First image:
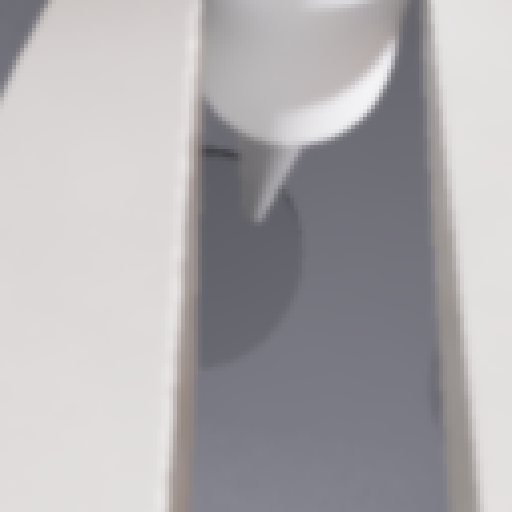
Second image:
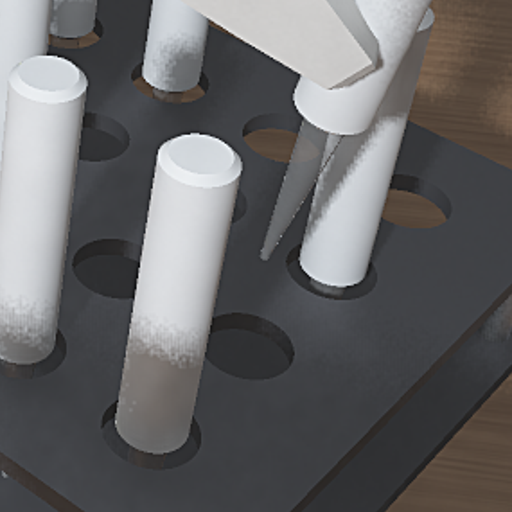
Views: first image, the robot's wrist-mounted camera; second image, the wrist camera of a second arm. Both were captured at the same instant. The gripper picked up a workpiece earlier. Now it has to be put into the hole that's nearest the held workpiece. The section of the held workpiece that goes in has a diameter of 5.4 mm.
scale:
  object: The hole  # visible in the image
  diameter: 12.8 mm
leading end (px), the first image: [253, 212]
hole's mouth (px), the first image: [198, 256]
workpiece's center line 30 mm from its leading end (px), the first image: [295, 25]
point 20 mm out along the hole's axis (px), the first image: [182, 214]
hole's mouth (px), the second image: [246, 345]
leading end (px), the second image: [264, 256]
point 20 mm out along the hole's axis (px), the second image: [270, 234]
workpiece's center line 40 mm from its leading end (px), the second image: [370, 26]
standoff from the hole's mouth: 19 mm
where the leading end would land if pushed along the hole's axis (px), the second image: [240, 364]
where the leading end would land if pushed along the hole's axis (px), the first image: [261, 253]
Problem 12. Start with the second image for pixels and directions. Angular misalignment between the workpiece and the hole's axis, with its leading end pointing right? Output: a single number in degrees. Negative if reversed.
-8
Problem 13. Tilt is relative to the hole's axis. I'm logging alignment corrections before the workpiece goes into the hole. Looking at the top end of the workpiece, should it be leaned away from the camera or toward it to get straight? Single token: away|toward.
away
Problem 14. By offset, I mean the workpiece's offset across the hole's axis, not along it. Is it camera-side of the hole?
Yes.
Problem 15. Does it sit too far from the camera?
No.
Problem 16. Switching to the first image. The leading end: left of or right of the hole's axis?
right
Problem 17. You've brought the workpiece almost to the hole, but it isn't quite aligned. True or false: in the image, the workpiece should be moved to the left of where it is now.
True
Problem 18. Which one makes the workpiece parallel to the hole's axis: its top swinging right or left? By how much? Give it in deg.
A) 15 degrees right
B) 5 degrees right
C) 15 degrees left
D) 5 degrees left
D
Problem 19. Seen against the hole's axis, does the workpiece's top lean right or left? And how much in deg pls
right, 5 degrees
